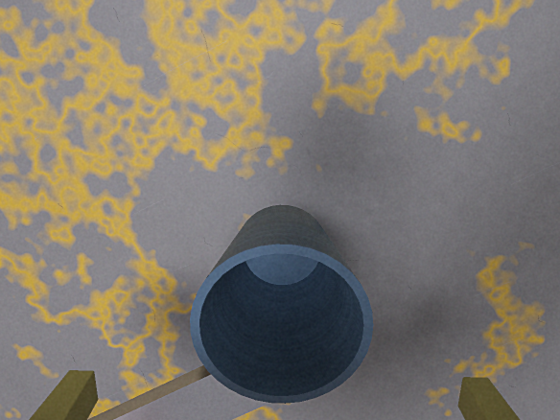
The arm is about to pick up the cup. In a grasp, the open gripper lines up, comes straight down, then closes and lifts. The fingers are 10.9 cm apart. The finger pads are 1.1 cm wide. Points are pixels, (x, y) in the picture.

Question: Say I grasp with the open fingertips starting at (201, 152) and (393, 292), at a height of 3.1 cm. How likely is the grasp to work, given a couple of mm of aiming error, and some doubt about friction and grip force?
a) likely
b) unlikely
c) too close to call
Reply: c
